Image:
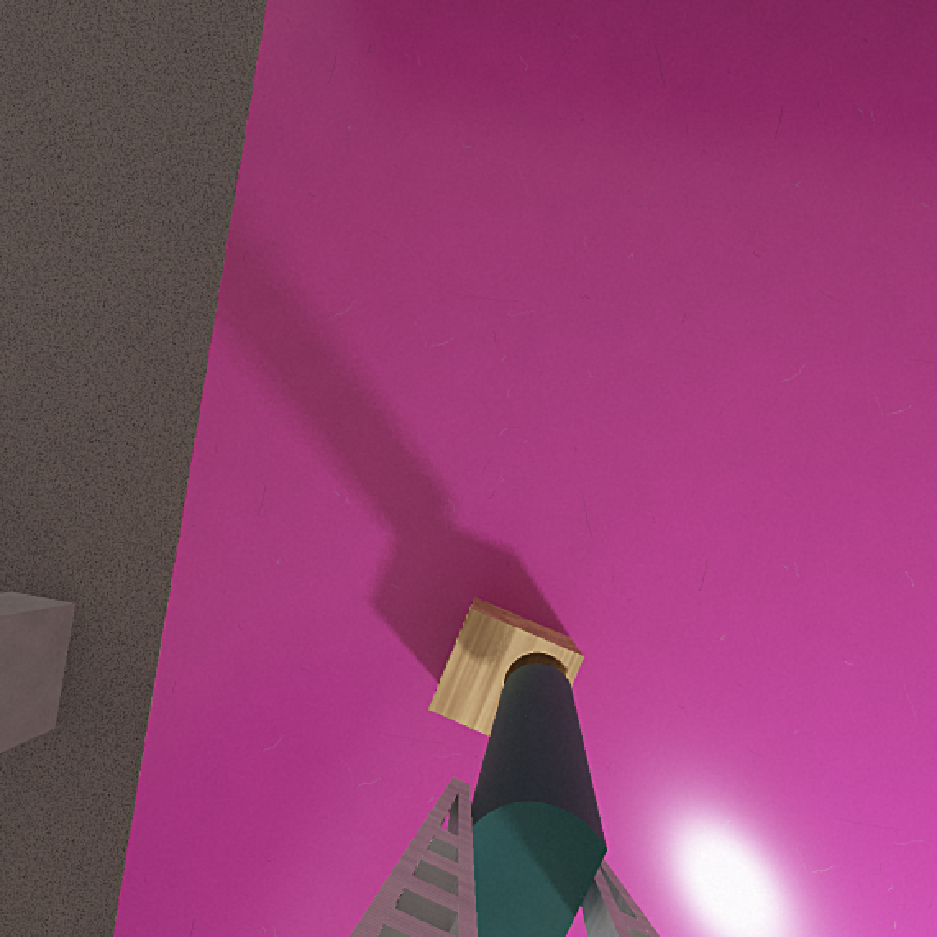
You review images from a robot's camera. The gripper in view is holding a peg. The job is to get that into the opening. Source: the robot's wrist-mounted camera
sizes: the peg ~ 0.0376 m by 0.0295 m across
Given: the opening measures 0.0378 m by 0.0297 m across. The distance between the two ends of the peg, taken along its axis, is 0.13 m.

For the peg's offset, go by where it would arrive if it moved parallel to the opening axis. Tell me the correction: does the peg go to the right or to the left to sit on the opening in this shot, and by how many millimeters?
To the right, 1.6 millimeters

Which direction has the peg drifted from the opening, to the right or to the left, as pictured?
It has drifted to the left.

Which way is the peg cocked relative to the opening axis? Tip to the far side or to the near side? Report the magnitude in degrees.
far side, 3°

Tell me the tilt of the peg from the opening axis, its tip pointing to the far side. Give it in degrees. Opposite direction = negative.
+3

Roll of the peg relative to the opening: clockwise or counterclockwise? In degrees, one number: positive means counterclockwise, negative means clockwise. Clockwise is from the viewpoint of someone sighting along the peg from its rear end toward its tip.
-2

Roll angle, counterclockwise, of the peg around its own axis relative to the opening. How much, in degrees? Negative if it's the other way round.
-2

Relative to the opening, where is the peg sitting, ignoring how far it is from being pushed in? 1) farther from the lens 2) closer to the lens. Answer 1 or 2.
2

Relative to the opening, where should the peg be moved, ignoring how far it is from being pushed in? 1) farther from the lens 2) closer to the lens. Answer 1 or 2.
1

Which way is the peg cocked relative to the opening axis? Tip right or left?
right
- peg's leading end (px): x=538, y=700
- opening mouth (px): x=537, y=686
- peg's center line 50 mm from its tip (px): x=537, y=741
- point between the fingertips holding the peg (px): x=519, y=815
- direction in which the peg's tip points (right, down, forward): [0.14, 0.04, 0.99]
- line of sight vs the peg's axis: 18°

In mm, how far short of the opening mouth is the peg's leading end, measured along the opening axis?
Can't tell exactly at this size: about 3 to 32 mm. A closer look would settle it.
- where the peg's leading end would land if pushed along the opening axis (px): x=534, y=684
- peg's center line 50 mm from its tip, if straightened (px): x=549, y=746
